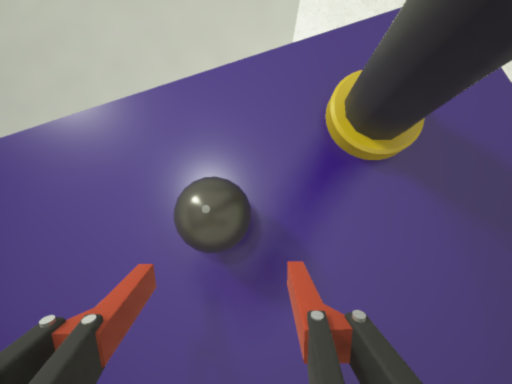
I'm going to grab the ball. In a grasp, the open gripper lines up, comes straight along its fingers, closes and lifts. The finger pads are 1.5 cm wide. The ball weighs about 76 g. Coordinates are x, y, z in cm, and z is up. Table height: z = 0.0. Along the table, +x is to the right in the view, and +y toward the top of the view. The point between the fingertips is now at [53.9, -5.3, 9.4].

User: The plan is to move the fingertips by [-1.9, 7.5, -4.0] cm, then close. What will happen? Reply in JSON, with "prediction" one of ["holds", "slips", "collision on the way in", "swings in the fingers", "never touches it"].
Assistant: {"prediction": "never touches it"}
